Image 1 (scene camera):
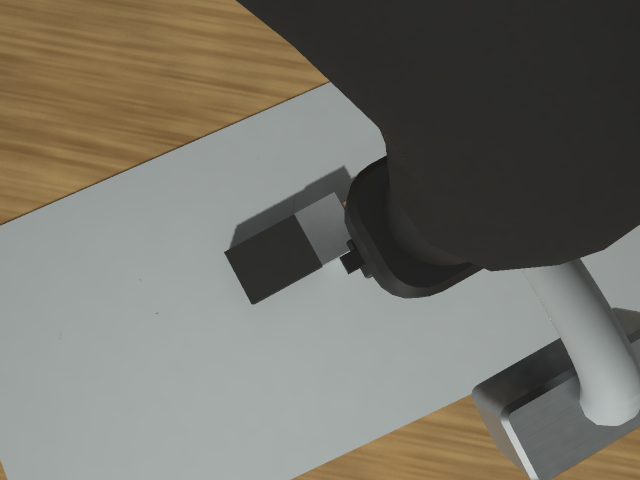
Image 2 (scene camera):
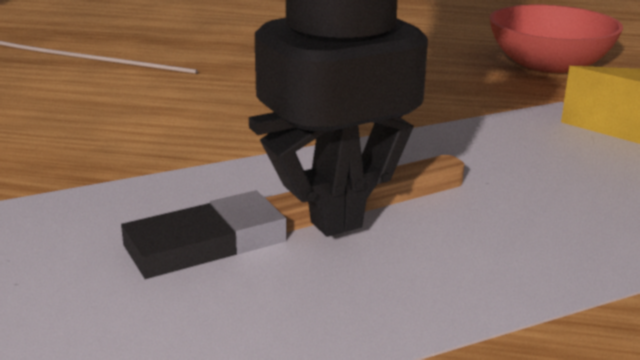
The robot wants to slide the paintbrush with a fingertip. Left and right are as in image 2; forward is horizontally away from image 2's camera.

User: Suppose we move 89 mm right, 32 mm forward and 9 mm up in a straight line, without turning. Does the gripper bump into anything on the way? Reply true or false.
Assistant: false
